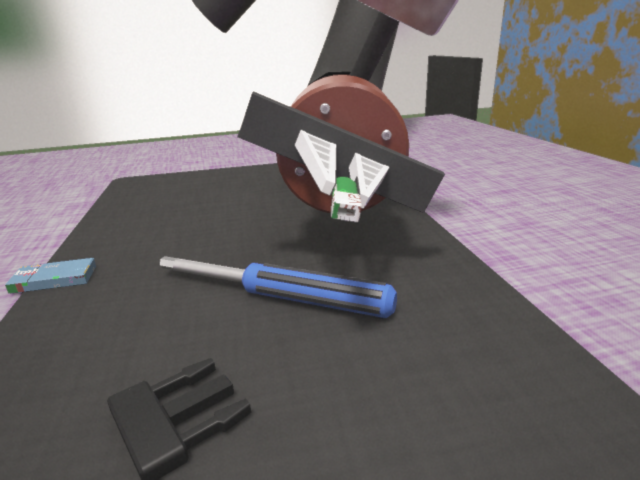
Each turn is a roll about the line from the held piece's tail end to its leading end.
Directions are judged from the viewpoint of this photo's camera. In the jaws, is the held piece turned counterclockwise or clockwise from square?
Counterclockwise
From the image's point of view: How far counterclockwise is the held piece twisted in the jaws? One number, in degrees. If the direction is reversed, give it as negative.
+13.8
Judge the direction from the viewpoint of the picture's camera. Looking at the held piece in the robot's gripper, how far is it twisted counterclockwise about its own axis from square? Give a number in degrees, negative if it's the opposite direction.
+13.8
